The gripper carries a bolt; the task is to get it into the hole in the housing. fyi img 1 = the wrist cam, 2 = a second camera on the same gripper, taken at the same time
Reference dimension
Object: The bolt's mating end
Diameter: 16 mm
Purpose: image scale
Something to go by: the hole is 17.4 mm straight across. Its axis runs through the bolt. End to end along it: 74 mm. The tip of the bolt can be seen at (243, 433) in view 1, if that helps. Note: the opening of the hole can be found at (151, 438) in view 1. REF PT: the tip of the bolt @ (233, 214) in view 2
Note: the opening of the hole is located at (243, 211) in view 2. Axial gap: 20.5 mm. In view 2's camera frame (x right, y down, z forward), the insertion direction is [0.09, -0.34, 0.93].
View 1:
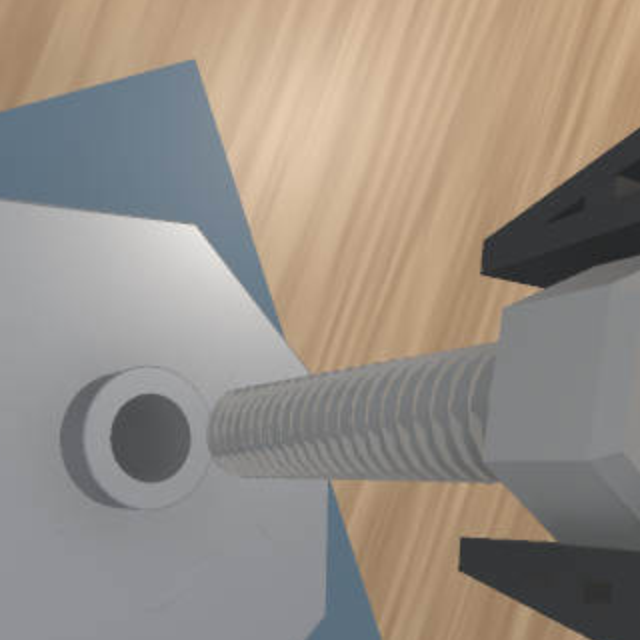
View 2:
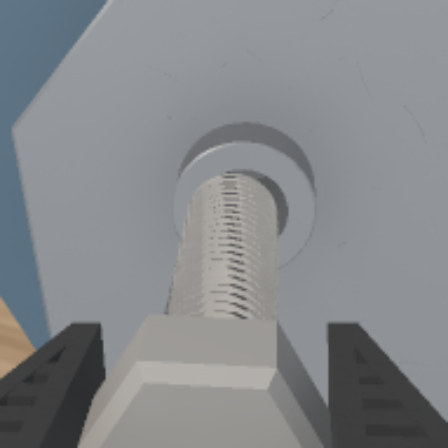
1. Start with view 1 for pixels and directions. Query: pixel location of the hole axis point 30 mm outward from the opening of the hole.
(235, 430)

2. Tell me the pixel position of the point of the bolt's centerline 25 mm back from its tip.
(339, 425)

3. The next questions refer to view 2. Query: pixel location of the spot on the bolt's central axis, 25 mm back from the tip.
(225, 276)

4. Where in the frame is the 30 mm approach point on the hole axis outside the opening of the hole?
(236, 277)

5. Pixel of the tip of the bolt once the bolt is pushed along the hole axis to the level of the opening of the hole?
(238, 174)

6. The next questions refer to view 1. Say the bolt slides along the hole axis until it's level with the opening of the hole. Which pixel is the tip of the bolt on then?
(186, 438)

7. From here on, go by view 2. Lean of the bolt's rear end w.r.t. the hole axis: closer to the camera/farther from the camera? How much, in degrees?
0 degrees

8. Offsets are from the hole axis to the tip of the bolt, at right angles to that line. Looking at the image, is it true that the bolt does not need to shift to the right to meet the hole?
No

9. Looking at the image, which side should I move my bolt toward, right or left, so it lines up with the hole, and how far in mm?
Right, 1.8 mm

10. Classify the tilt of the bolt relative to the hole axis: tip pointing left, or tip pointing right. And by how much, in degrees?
0 degrees

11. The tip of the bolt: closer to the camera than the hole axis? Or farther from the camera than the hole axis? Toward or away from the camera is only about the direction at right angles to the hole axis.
closer

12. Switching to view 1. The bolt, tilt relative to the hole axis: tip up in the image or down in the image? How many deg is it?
0 degrees
